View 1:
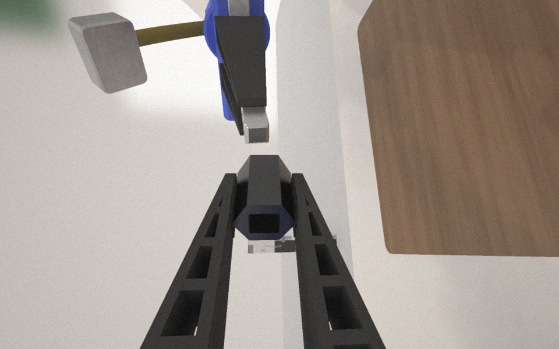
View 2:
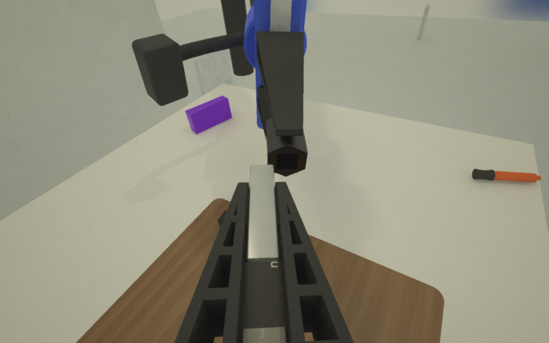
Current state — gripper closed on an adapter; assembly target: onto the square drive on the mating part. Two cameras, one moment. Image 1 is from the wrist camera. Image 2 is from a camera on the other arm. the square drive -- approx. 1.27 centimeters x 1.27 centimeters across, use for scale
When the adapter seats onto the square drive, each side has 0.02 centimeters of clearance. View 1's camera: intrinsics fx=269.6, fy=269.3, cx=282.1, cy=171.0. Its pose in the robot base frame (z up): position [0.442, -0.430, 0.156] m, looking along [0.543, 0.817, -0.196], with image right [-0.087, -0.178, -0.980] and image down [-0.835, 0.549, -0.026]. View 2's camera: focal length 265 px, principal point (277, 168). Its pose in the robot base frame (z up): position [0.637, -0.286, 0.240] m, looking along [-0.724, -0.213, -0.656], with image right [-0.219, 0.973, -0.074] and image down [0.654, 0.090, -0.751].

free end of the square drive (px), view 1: (257, 135)
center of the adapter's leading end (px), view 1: (264, 172)
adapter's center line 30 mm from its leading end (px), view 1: (264, 218)
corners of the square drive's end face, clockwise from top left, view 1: (246, 127), (267, 126), (267, 143), (247, 144)
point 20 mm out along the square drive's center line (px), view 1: (261, 159)
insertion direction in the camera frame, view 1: [-0.17, -0.65, 0.74]
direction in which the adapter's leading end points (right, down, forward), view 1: [-0.05, -0.66, 0.75]
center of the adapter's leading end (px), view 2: (287, 161)
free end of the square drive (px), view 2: (261, 171)
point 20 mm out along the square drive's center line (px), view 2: (261, 151)
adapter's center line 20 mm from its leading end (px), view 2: (284, 140)
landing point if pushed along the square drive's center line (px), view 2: (288, 174)
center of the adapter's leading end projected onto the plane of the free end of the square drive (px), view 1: (261, 158)

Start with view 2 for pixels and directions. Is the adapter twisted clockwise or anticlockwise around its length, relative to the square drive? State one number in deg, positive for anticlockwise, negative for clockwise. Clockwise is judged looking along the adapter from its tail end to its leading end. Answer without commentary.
0

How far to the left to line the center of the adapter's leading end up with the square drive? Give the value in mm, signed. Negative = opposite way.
15.0

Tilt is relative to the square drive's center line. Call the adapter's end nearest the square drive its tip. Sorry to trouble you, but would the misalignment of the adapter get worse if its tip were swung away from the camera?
Yes

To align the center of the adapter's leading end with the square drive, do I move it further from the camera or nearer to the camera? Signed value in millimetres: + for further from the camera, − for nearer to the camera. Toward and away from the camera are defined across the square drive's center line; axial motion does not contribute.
-3.3

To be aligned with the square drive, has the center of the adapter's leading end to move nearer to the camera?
yes

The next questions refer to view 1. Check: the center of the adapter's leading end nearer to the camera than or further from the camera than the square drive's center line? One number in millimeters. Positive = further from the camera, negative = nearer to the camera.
15.3

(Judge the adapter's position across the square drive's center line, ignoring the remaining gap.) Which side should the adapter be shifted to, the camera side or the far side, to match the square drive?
The camera side, 15.3 mm.

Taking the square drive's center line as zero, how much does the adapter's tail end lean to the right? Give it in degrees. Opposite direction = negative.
-7

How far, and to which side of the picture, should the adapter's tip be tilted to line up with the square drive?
7° to the left
